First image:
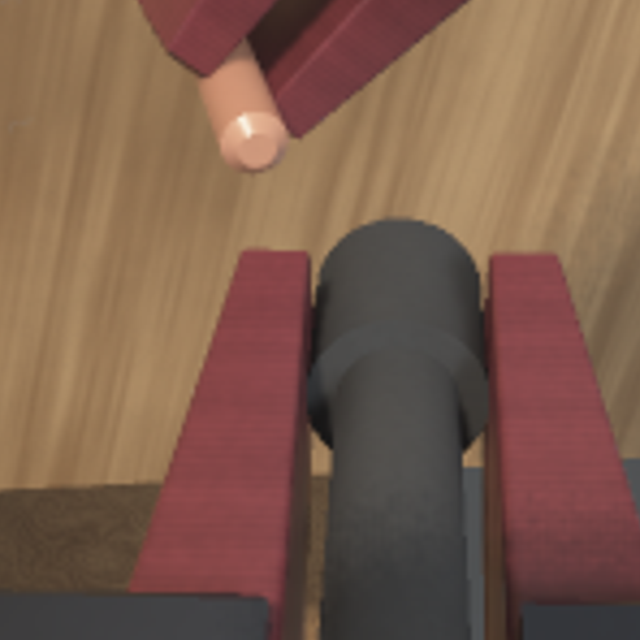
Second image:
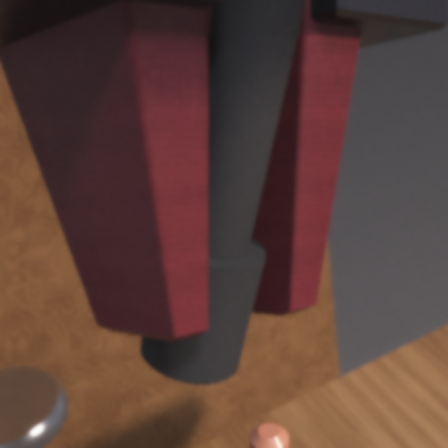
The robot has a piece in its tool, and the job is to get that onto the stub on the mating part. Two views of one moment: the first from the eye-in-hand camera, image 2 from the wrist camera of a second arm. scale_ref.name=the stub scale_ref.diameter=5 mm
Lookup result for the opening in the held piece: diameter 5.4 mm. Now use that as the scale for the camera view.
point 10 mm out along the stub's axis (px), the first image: (284, 219)
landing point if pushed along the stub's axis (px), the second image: (197, 437)
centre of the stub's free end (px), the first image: (257, 150)
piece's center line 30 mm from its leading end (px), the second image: (246, 70)
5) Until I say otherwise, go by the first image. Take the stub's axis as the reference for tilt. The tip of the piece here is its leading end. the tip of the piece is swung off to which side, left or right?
right
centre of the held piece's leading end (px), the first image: (398, 289)
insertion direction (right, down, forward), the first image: [-0.23, -0.48, 0.85]
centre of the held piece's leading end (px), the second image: (189, 357)
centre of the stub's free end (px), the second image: (269, 430)
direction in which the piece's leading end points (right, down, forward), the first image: [0.03, -0.43, 0.90]
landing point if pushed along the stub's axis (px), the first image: (356, 201)
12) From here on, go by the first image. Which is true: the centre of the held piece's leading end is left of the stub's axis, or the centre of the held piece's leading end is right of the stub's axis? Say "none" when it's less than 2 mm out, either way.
right
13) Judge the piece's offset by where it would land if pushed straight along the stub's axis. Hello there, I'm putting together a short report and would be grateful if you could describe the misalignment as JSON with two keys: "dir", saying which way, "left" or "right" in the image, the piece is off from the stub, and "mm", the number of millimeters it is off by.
{"dir": "right", "mm": 5.2}
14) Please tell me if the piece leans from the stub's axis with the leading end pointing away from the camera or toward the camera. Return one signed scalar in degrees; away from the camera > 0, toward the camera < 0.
9
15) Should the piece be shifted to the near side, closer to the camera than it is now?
Yes
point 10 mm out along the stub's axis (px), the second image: (268, 367)
